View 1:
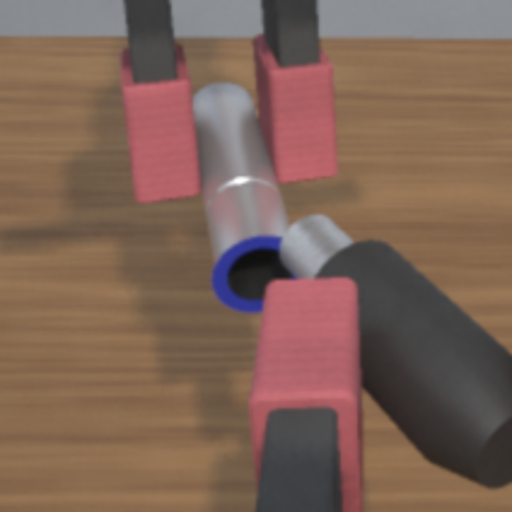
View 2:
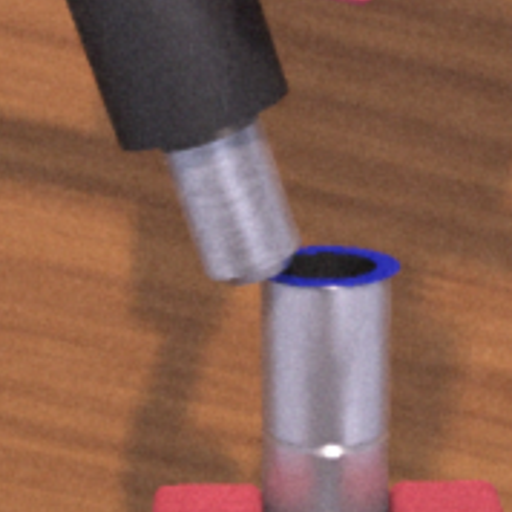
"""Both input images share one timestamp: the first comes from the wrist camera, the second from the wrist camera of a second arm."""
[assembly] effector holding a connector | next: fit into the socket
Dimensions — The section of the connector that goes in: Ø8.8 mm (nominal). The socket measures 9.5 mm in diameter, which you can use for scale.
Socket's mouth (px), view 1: (260, 274)
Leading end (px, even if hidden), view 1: (303, 238)
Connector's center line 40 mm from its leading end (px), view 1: (477, 413)
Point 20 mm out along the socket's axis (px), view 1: (284, 375)
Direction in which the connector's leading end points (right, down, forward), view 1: [-0.54, -0.34, 0.77]
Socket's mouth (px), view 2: (325, 265)
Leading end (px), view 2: (257, 270)
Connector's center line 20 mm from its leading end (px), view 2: (180, 48)
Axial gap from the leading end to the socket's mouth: 1 mm
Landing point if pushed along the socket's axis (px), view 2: (257, 286)
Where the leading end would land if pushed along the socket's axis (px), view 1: (301, 232)

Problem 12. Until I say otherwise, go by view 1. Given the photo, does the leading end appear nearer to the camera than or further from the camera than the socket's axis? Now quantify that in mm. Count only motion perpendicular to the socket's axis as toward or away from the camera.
Nearer, 5 mm

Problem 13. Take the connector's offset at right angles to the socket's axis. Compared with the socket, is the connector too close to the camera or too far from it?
Too close

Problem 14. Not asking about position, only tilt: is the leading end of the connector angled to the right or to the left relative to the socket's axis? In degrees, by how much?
Left, 17.9°

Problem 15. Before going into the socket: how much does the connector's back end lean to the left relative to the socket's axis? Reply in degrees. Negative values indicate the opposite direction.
-17.9

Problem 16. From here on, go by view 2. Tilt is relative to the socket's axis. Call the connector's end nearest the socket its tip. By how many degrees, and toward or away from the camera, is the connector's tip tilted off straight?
4.0 degrees, away from the camera.

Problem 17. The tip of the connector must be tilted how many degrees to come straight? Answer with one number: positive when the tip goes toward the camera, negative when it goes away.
+4.0°
